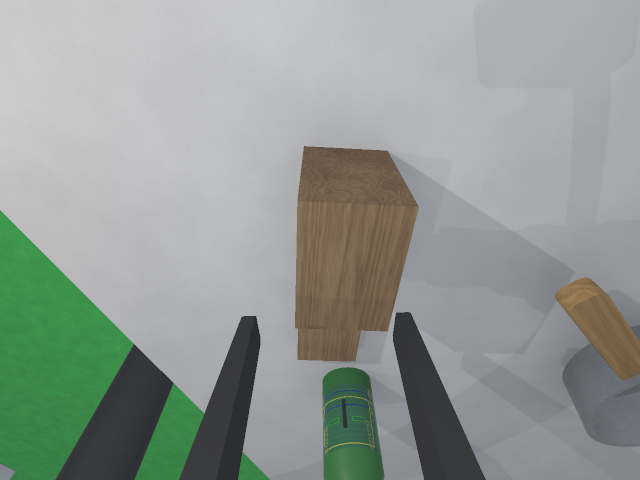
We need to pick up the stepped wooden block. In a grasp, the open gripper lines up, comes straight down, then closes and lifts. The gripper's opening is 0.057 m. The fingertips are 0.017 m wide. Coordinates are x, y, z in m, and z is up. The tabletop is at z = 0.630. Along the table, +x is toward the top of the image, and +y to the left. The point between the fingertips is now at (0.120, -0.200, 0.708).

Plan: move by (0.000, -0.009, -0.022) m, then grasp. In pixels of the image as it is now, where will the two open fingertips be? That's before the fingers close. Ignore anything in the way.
(283, 291) and (403, 288)

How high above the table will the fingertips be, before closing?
0.056 m

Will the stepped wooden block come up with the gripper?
Yes

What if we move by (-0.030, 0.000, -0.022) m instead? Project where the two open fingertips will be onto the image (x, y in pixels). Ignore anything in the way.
(270, 334) and (379, 331)

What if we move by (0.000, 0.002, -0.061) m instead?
(271, 245) and (370, 242)
